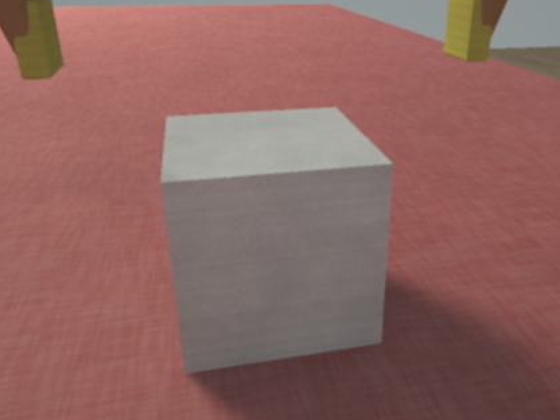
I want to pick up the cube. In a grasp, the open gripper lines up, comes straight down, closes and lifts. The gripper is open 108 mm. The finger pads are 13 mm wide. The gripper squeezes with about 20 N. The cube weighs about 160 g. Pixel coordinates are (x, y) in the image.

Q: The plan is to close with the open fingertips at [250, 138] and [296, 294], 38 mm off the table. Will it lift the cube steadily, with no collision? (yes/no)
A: yes
